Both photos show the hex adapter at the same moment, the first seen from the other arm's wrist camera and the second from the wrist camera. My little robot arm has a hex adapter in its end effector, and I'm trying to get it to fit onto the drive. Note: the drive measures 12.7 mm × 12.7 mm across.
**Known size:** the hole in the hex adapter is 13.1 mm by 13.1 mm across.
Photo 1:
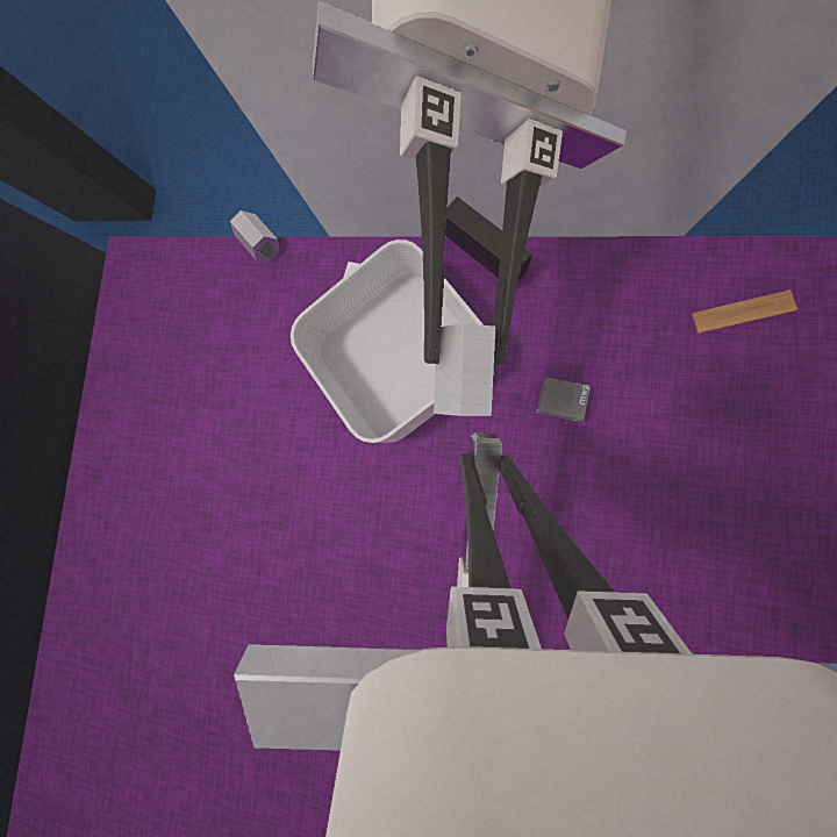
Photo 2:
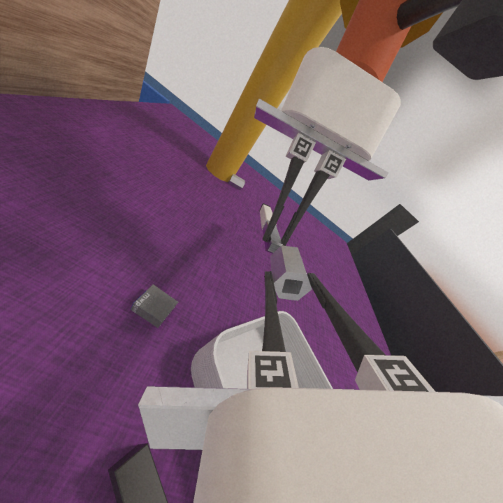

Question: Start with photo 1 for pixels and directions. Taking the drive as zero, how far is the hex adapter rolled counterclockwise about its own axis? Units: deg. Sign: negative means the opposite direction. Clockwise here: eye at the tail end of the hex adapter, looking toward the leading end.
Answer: 17

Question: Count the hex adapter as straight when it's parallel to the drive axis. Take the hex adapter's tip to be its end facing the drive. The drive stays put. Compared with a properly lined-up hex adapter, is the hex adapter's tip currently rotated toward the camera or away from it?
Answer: The tip is rotated 6° toward the camera.

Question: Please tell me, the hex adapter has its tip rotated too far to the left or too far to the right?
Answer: Too far to the right.

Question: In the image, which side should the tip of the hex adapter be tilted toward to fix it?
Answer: Left

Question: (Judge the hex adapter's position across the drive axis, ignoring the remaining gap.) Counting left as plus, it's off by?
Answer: 12 mm

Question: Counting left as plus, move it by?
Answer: -12 mm
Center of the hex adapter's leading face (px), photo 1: (463, 414)
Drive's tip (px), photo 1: (486, 435)
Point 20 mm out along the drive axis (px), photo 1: (490, 393)
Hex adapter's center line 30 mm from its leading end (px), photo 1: (465, 348)
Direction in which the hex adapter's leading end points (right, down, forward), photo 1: [-0.03, 1.00, 0.09]
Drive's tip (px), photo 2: (274, 248)
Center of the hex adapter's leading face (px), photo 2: (286, 258)
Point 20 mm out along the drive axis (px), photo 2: (276, 257)
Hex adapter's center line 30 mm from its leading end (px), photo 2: (290, 279)
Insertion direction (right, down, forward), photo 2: [0.01, -0.42, 0.91]
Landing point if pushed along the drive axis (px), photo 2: (284, 253)
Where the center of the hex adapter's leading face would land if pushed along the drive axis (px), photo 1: (461, 434)

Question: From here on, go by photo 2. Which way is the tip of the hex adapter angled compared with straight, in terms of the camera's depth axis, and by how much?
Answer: Toward the camera, 5°
